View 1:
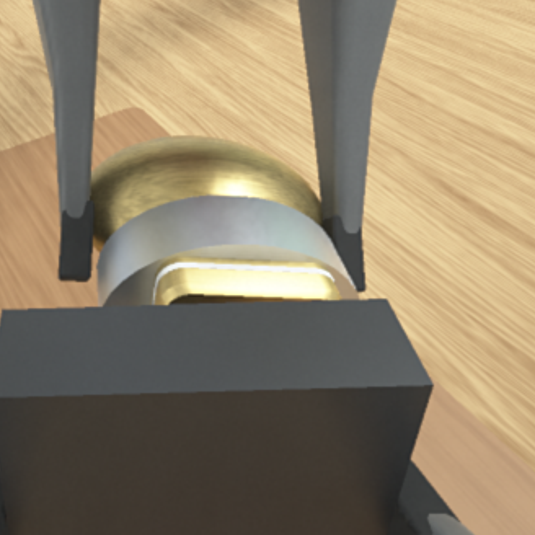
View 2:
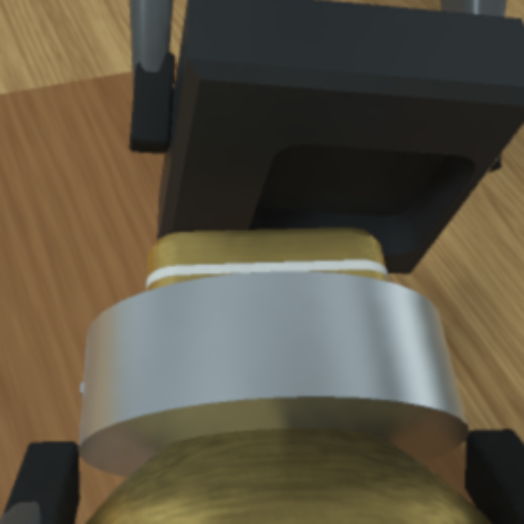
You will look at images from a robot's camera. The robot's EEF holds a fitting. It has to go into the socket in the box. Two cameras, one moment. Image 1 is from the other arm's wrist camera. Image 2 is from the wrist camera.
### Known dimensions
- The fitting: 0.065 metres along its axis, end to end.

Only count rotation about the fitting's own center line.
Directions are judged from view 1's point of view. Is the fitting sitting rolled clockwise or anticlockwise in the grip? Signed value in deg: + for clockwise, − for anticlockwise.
0
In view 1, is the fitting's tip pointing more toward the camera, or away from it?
Toward
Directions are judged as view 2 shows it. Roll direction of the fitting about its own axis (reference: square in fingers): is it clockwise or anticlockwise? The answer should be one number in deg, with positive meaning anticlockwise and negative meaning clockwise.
0
